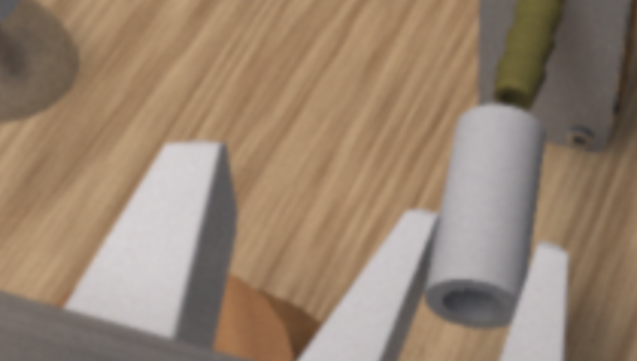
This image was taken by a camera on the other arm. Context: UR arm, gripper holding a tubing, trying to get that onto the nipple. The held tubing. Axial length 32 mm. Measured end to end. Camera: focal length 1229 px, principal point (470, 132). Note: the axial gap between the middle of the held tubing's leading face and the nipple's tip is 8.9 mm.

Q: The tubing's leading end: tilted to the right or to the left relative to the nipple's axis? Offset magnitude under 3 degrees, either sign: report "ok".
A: Left

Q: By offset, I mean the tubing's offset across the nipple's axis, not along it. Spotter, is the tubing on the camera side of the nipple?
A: Yes

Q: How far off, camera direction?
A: 2.7 mm too close to the camera.

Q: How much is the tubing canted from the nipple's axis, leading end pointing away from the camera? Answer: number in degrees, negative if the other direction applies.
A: 1

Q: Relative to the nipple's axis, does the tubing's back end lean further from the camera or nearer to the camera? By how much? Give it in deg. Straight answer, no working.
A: 1 degree nearer

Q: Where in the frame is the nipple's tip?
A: (513, 100)

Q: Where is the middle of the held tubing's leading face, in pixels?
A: (501, 131)

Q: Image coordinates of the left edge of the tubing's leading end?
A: (457, 122)

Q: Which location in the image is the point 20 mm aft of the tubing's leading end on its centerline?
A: (484, 235)

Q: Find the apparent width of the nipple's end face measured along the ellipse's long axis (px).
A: 41

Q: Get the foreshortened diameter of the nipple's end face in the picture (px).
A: 24

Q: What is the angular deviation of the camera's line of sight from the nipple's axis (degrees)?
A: 53

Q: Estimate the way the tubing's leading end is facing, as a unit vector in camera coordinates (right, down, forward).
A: [0.14, -0.79, 0.59]

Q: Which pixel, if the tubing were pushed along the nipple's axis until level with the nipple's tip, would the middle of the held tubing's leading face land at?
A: (513, 89)

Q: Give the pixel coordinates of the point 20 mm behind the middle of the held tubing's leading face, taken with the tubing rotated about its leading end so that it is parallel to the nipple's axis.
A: (470, 234)

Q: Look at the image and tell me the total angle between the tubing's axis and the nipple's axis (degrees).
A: 6
